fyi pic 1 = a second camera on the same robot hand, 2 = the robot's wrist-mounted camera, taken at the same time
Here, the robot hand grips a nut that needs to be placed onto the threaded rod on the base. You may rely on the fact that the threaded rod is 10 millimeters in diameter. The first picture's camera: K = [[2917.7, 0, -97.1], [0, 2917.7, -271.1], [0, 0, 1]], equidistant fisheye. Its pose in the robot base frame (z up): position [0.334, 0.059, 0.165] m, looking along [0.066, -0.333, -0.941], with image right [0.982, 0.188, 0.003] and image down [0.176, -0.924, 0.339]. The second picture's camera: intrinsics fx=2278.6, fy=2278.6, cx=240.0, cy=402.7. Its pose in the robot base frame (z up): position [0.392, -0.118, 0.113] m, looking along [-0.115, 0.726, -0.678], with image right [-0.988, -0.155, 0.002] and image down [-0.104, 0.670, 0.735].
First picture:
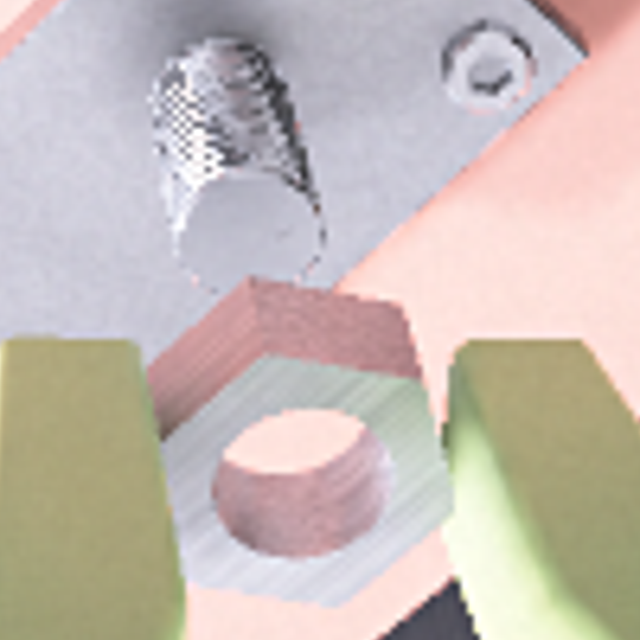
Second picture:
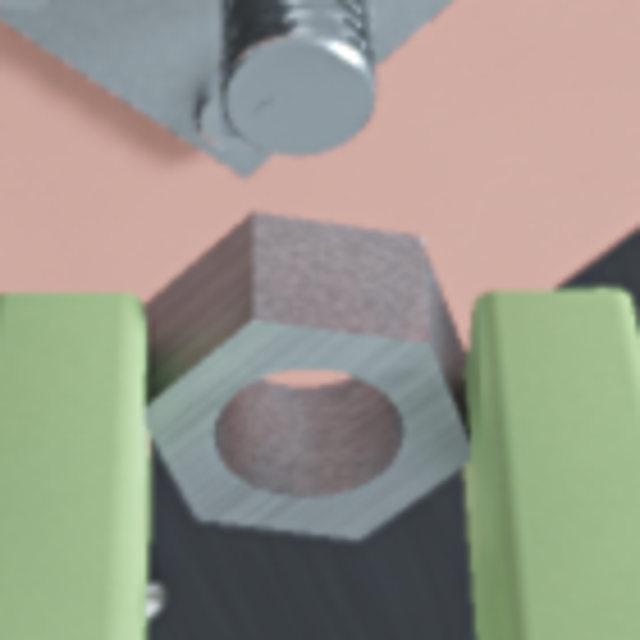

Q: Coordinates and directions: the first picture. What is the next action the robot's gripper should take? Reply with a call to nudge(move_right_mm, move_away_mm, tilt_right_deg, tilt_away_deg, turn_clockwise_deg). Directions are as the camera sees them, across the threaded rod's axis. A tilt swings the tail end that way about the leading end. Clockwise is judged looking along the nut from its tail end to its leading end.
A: nudge(0.0, 0.0, 0, 0, 0)
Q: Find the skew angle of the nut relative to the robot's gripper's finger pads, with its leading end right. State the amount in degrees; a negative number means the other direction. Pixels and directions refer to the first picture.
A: 0
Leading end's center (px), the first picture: x=286, y=402
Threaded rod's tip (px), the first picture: x=250, y=238
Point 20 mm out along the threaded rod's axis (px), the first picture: x=287, y=408
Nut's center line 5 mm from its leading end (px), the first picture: x=296, y=450
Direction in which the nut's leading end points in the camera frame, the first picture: [0.00, -0.35, 0.94]
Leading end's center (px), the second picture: x=305, y=323
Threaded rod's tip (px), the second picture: x=298, y=101
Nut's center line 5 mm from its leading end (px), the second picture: x=307, y=388
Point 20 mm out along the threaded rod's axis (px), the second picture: x=305, y=331
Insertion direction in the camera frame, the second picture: [0.00, -0.74, 0.68]
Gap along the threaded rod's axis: 19.3 mm
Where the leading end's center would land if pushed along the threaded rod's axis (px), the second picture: x=298, y=101
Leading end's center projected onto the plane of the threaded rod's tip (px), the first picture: x=250, y=238
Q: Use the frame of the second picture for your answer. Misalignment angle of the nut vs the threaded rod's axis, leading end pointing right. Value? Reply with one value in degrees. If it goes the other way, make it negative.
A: 0
